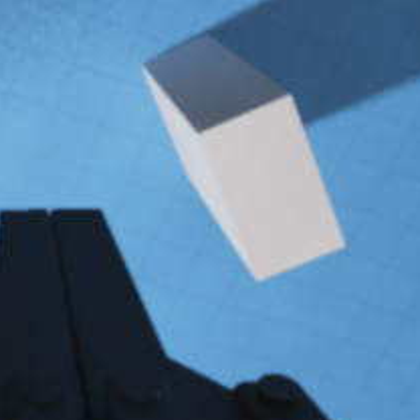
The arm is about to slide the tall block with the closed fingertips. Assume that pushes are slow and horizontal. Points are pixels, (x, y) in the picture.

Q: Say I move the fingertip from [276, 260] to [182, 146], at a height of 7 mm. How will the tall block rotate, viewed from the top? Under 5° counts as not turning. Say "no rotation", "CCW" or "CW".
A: CW

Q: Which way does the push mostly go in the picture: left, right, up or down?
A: up
